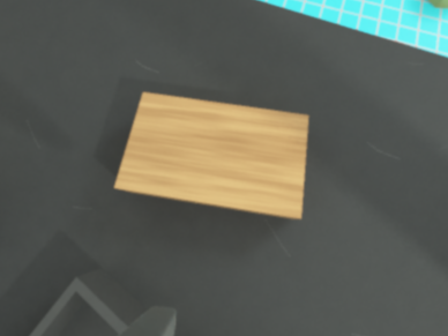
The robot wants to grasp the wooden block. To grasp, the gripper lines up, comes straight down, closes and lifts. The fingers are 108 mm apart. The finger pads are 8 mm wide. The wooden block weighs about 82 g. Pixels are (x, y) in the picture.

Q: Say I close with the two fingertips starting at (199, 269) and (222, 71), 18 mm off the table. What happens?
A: It's held firmly, and lifts cleanly.
